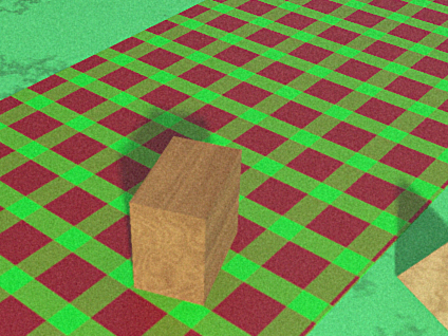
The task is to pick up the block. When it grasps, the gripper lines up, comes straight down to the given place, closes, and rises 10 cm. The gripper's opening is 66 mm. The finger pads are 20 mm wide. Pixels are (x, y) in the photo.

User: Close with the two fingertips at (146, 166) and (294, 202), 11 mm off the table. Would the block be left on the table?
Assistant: Yes.
